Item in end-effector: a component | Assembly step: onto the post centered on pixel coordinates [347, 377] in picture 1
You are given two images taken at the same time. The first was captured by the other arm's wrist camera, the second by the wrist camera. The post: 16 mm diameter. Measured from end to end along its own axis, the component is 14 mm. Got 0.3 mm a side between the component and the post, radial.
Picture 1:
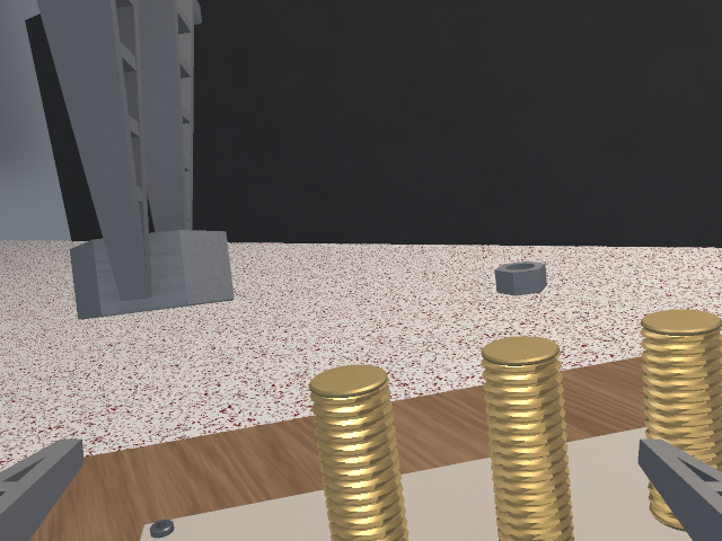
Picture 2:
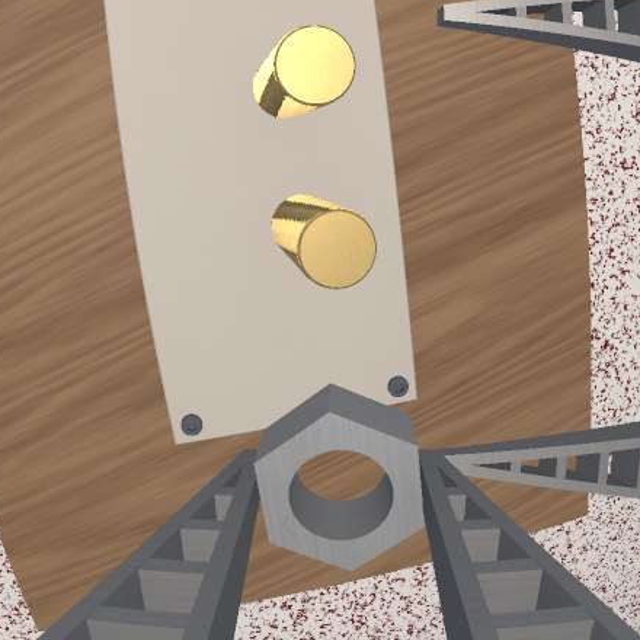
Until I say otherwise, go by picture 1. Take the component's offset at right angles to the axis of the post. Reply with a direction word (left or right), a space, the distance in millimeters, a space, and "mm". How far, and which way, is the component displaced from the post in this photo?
left 33.8 mm
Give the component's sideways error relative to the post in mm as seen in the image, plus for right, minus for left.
-33.8 mm
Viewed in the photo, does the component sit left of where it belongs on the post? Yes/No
Yes
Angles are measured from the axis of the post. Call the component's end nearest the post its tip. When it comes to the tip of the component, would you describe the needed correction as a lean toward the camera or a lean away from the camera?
Away
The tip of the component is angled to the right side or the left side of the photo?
It is angled to the left side.
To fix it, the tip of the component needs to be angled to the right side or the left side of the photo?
It needs to be angled to the right side.
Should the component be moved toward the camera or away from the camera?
toward the camera
